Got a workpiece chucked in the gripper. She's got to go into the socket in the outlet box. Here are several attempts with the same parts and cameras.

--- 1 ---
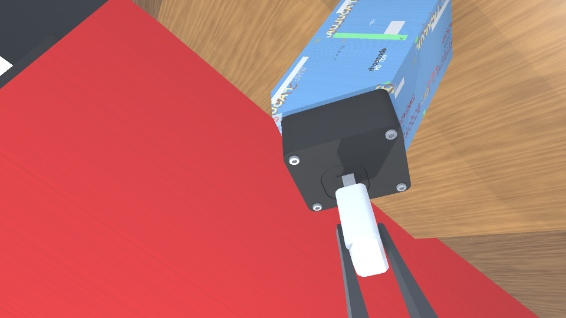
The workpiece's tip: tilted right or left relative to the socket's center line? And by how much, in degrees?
left, 1 degree
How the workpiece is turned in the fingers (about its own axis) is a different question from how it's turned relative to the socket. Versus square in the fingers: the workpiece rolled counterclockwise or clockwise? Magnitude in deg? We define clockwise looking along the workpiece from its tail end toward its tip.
counterclockwise, 20 degrees
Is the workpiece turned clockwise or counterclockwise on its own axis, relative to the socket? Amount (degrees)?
0 degrees
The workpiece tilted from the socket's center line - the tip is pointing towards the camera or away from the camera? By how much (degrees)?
away, 6 degrees
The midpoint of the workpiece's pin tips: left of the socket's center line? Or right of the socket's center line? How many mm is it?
right, 2.4 mm
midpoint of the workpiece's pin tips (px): (350, 183)
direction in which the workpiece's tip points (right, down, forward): [-0.04, -0.65, 0.76]

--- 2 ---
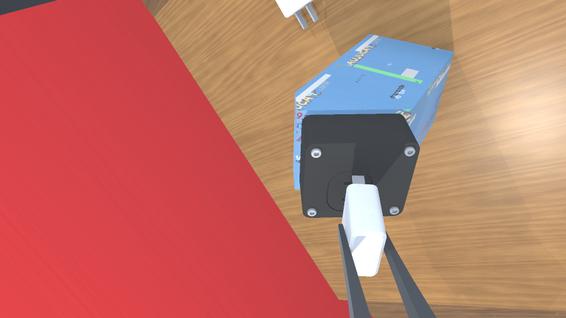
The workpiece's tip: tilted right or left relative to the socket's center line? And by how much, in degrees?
right, 5 degrees
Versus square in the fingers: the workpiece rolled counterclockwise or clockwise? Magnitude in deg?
0 degrees
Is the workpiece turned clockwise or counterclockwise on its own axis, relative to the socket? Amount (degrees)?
0 degrees
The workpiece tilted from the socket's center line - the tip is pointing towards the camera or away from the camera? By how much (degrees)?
away, 2 degrees
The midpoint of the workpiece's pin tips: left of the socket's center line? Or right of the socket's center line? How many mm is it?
right, 4.9 mm
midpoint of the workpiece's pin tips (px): (356, 185)
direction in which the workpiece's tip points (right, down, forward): [0.07, -0.61, 0.79]

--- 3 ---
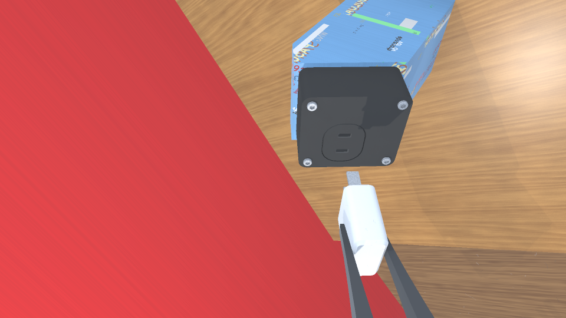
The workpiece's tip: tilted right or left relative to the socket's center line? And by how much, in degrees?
0 degrees
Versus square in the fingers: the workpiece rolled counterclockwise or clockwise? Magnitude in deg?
0 degrees
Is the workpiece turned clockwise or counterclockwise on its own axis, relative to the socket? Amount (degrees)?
0 degrees
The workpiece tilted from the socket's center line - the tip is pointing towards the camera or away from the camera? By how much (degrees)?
0 degrees
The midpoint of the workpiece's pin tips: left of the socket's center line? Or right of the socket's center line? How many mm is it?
0.0 mm
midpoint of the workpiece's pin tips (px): (350, 179)
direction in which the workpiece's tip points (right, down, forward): [-0.03, -0.73, 0.69]

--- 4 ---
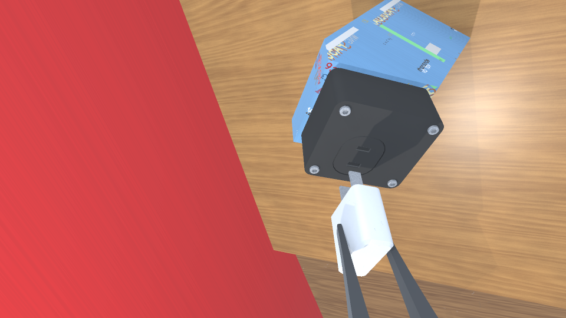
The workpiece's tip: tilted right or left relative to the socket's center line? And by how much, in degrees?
0 degrees
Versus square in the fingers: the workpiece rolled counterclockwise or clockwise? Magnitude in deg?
clockwise, 16 degrees
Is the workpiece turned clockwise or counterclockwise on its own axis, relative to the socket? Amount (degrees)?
0 degrees
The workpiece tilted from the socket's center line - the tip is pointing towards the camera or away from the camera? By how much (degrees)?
0 degrees
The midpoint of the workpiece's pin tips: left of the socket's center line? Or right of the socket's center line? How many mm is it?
left, 7.3 mm
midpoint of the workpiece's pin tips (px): (349, 179)
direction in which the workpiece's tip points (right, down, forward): [-0.03, -0.73, 0.69]

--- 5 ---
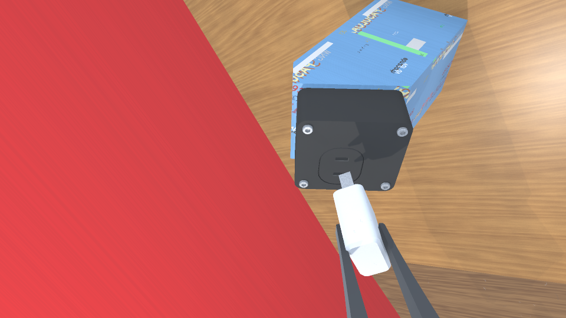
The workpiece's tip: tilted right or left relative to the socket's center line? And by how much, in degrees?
left, 7 degrees
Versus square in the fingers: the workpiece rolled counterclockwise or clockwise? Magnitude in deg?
counterclockwise, 23 degrees
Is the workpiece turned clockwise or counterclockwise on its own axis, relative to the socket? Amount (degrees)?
counterclockwise, 23 degrees
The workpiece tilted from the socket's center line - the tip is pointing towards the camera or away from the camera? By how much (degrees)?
0 degrees
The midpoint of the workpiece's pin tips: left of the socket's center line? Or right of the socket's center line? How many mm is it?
right, 3.2 mm
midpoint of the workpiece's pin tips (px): (347, 180)
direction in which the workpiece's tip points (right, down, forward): [-0.09, -0.70, 0.71]

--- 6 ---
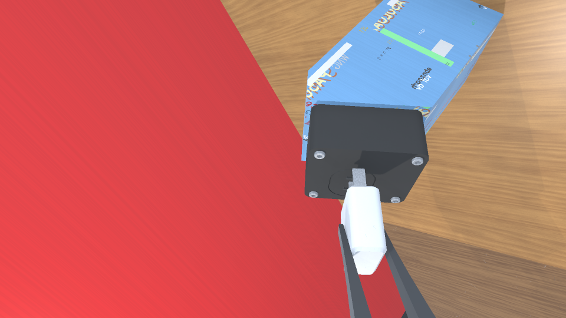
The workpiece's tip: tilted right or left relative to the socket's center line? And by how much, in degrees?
left, 3 degrees
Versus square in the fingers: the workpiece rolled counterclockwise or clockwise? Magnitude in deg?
0 degrees
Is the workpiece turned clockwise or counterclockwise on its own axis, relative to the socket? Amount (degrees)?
0 degrees
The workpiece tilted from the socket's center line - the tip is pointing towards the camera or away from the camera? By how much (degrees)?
away, 4 degrees
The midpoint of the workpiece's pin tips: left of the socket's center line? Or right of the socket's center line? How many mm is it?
right, 2.8 mm
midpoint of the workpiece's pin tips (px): (356, 175)
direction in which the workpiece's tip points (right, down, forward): [0.04, -0.81, 0.59]
